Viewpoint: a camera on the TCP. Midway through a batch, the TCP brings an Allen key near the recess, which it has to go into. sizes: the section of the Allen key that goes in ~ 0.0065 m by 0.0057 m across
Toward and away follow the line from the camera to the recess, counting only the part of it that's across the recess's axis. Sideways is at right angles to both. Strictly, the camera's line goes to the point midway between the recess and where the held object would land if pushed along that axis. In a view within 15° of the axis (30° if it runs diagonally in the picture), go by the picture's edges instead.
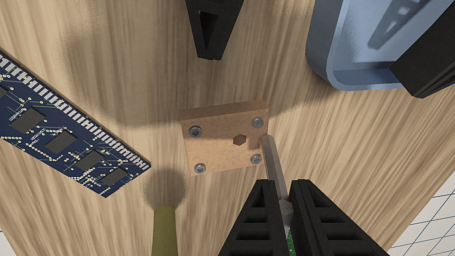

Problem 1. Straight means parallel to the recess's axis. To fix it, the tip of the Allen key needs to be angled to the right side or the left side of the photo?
It needs to be angled to the left side.
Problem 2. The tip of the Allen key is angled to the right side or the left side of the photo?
It is angled to the right side.
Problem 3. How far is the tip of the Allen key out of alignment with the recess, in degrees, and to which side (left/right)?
10.9 degrees, right
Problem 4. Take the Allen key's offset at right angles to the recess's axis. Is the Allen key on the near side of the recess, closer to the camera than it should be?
No
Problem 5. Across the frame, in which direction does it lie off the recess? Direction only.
right
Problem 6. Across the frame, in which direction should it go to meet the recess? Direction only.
left
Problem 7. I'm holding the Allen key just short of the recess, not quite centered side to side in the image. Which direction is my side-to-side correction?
Leftward.
